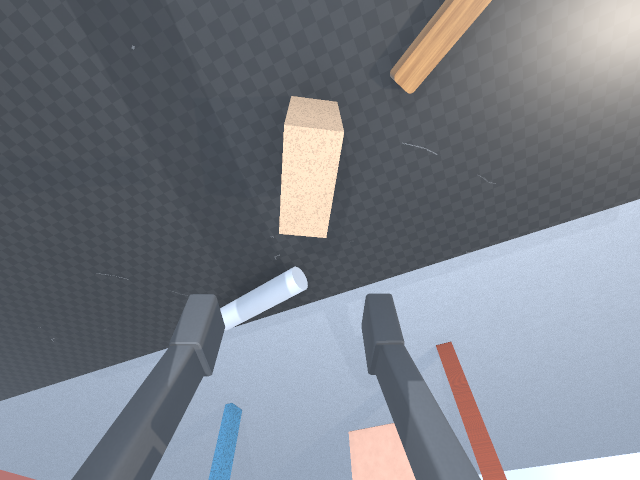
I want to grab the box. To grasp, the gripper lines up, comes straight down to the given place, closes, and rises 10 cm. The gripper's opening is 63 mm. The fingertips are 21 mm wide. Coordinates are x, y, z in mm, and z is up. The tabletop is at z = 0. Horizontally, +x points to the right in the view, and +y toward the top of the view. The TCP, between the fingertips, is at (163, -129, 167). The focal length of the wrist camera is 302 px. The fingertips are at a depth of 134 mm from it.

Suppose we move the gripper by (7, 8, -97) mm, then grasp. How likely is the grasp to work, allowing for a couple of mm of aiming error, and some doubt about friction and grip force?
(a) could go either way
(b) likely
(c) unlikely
a
